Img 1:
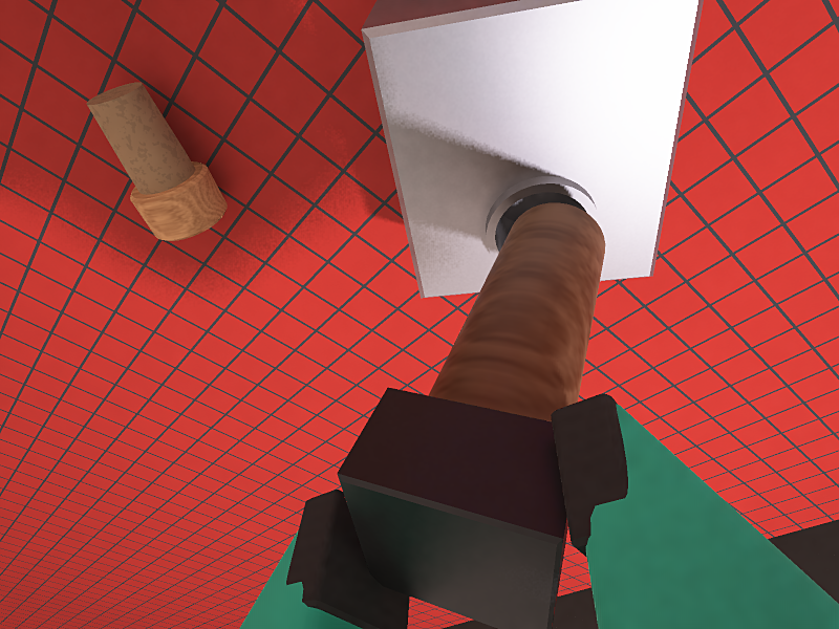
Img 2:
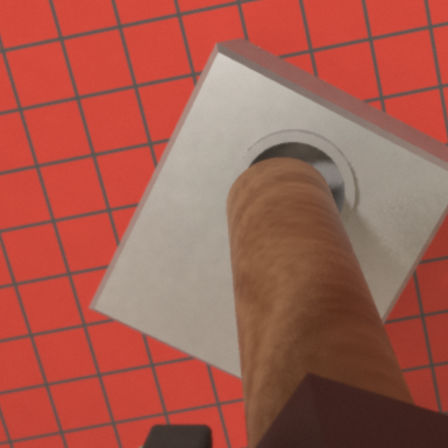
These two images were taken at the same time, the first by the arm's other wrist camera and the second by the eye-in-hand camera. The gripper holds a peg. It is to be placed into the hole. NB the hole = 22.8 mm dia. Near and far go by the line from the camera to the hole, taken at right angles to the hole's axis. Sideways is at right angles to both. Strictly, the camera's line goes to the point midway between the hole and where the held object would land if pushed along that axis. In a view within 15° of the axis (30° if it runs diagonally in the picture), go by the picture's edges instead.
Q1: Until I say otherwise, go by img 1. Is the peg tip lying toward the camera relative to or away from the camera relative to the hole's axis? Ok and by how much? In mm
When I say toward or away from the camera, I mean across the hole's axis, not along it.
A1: toward, 1.0 mm

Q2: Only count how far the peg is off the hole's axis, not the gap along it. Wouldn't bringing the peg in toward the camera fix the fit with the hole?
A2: No

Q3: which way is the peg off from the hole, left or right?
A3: right

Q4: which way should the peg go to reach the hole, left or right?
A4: left

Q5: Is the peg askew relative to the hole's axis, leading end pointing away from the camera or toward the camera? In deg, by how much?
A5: away, 10.2 deg

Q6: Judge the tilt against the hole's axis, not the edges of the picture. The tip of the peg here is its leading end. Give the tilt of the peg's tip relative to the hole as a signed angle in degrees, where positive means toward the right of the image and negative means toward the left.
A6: +15.6°

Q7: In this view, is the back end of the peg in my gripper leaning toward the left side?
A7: Yes
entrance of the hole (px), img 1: (542, 234)
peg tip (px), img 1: (555, 246)
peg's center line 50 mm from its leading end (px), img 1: (503, 400)
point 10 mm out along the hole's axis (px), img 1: (547, 258)
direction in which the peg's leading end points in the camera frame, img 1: [0.36, -0.58, 0.73]
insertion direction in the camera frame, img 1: [0.05, -0.68, 0.73]
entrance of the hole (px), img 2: (293, 192)
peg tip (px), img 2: (279, 204)
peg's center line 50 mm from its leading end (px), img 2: (323, 389)
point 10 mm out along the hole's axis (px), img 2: (290, 205)
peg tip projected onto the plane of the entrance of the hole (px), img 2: (282, 194)
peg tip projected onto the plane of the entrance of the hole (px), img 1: (550, 228)

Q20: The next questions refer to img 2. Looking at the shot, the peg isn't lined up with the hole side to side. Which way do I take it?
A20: Right

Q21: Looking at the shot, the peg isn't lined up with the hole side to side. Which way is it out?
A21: Left

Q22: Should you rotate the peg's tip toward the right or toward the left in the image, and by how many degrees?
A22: Toward the right, 15.6°
